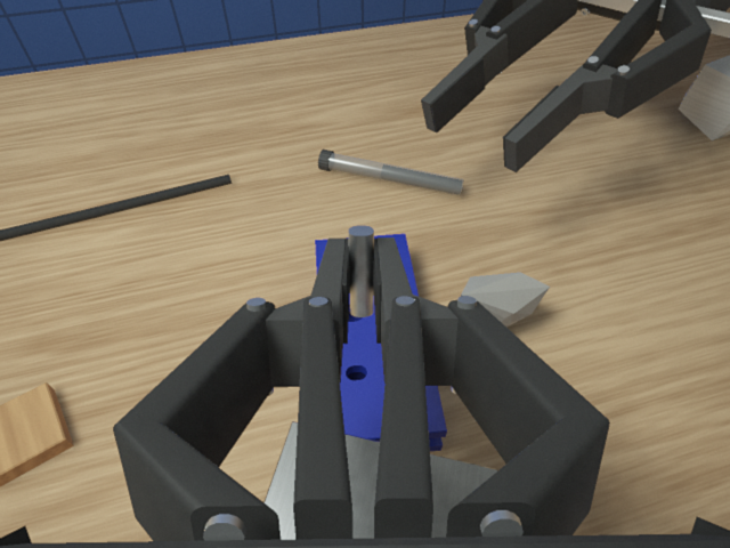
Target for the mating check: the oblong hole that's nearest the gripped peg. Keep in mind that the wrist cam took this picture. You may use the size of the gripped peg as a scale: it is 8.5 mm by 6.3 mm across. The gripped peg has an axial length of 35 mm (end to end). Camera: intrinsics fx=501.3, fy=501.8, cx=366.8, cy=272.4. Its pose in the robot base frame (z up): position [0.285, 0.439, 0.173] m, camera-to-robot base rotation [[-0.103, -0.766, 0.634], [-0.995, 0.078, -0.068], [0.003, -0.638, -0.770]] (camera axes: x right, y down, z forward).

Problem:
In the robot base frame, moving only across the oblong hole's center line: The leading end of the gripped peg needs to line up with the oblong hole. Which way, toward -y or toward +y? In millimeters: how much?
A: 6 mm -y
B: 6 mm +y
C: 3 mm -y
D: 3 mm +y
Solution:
D

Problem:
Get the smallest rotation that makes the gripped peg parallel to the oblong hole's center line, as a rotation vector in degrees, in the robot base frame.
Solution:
[-1, -14, 0]

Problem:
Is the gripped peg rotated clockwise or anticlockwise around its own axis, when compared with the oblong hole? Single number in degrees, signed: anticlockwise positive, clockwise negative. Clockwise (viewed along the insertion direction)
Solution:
-5.2

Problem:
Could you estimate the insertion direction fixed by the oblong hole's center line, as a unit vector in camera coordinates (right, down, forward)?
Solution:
[0.00, 0.64, 0.77]

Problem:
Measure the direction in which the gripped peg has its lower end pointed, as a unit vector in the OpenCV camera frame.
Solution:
[0.00, 0.80, 0.60]

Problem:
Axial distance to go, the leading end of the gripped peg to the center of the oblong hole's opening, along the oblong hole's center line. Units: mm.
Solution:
44 mm

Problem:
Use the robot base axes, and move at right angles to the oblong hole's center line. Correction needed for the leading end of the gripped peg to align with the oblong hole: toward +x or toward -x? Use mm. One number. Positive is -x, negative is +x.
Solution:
1

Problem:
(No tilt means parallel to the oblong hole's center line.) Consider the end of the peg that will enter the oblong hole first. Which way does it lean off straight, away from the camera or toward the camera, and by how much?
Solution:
Toward the camera, 13.7°

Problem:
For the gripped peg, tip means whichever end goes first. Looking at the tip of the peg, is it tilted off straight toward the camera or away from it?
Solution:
Toward

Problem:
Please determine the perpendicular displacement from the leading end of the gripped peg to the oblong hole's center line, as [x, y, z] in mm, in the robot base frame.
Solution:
[-1.2, 2.8, 0.0]

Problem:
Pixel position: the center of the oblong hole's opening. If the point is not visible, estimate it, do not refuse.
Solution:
[356, 372]

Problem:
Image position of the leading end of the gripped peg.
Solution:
[362, 311]

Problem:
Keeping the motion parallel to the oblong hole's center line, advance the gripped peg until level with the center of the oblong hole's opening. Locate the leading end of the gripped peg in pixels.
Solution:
[362, 369]

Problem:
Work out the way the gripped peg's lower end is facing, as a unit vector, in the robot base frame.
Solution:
[-0.24, 0.02, -0.97]
